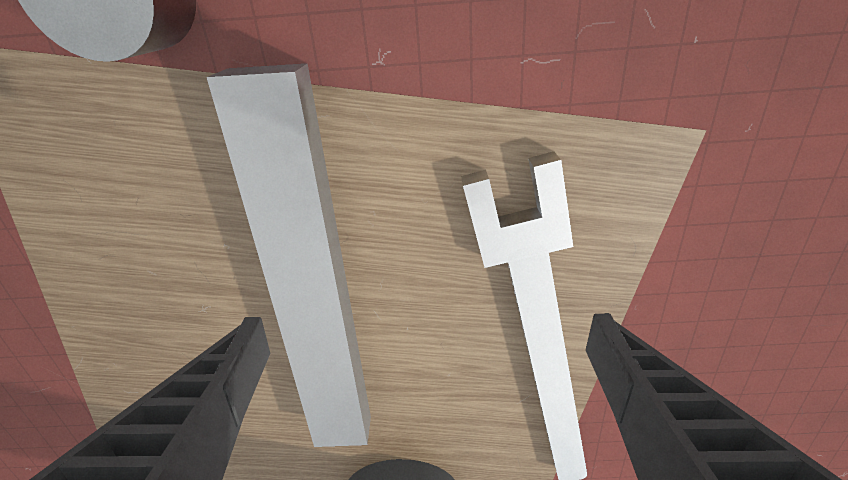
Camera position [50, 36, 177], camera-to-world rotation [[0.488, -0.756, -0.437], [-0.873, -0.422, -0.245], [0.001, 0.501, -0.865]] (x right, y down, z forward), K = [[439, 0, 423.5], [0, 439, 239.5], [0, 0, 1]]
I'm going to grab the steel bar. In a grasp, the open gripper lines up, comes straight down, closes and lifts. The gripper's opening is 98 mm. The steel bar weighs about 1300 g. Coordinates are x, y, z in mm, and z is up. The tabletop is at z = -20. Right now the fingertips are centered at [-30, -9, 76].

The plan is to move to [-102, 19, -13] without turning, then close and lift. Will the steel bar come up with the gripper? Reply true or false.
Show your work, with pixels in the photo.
Open fingertips: [221, 290] and [404, 288]
Their height above the table: 7 mm
Way in: clear.
The fingers overlap it by 14 mm from their tips.
Width at the pads: 34 mm
Once gripped, the pads press on it head-on.
Weight: about 1300 g
Center of mass: [311, 294], 1 mm horizontally from the middle of where it's gripped
The pads can hold that.
Answer: true

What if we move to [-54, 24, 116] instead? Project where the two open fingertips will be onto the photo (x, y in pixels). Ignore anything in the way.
[36, 472] and [461, 469]
